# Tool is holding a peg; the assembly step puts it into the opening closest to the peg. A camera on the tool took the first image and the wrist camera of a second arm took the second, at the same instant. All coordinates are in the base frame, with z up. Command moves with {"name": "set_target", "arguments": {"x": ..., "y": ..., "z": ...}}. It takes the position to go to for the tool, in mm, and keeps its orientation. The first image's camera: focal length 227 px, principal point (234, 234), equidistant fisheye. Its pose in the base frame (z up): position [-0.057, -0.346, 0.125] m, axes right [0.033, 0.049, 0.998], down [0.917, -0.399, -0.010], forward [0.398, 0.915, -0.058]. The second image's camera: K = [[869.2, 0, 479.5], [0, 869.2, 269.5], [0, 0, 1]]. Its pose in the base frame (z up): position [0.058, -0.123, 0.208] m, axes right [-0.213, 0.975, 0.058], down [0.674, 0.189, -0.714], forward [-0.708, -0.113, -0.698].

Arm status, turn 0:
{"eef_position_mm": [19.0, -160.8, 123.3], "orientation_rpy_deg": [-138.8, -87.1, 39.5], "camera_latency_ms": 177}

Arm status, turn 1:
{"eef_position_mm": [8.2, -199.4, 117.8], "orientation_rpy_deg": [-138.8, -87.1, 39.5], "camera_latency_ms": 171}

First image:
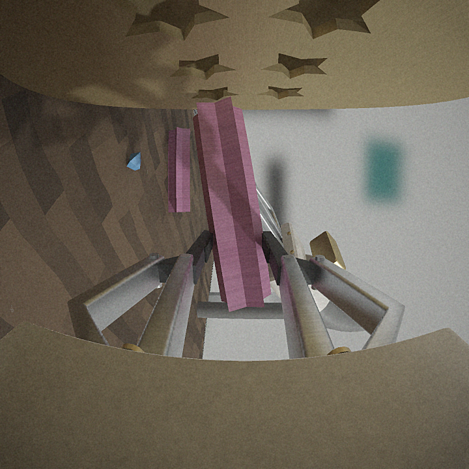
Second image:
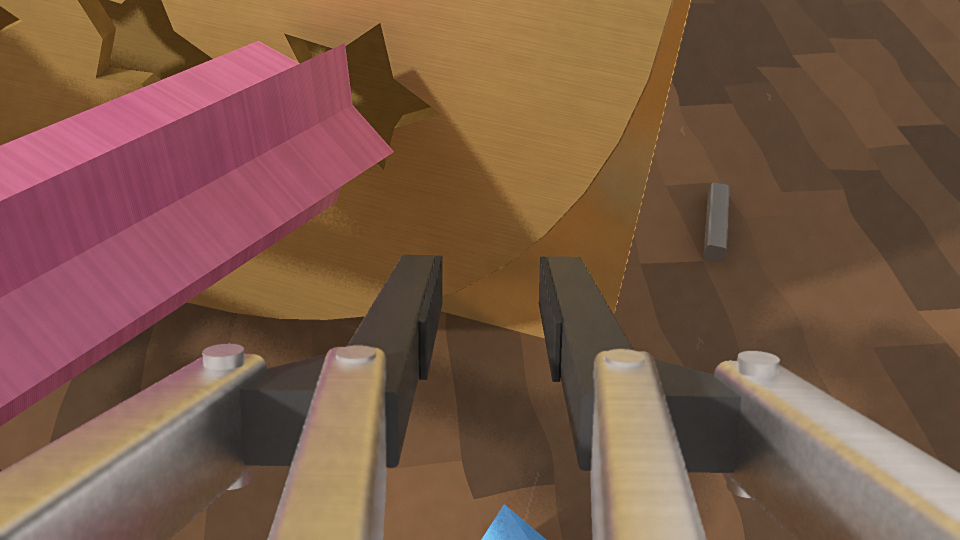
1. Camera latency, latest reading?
171 ms

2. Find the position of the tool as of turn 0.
[19.0, -160.8, 123.3]

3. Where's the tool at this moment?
[8.2, -199.4, 117.8]

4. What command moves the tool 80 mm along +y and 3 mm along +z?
{"name": "set_target", "arguments": {"x": 8.2, "y": -119.4, "z": 120.8}}
